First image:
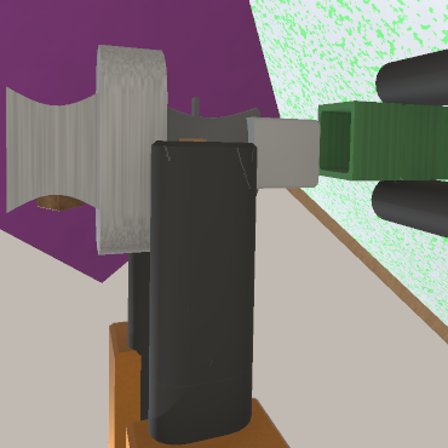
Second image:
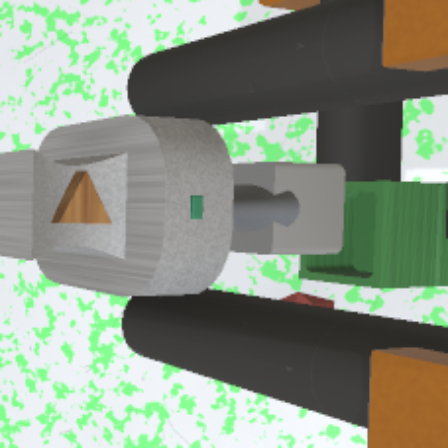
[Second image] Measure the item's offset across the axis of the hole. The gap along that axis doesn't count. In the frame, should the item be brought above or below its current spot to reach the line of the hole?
Below
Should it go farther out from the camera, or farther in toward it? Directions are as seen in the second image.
Farther out from the camera, 3 mm.
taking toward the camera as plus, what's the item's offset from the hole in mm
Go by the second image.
+3 mm
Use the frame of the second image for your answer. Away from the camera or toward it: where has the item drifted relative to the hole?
Toward it
